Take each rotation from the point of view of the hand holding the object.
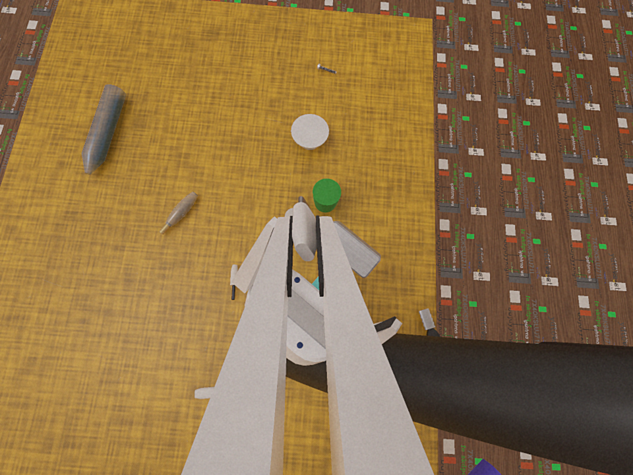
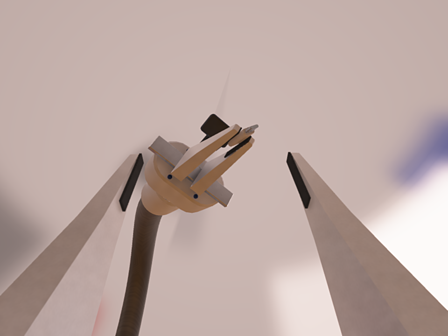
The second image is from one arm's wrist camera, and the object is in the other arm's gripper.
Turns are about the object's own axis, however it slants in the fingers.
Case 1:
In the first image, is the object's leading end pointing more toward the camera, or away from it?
away
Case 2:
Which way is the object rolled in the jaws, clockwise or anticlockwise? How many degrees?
30 degrees anticlockwise
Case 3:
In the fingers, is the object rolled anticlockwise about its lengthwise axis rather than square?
yes
